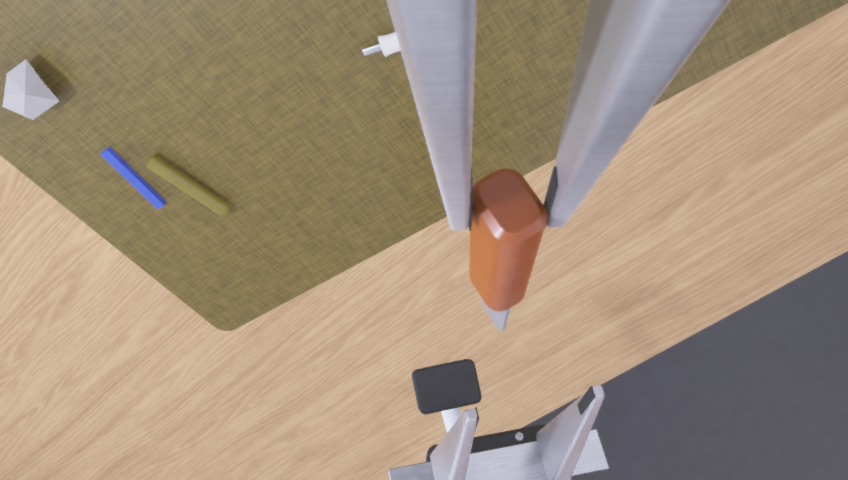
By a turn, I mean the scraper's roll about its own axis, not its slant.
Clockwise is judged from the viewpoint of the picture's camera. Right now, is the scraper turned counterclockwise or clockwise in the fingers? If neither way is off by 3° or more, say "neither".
counterclockwise
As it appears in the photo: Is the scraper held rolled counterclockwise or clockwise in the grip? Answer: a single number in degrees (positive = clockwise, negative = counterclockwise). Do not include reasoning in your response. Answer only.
-30
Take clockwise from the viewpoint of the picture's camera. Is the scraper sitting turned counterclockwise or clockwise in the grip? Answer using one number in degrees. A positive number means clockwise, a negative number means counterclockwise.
-30
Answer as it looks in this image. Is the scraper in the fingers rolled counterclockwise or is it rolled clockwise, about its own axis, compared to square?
counterclockwise
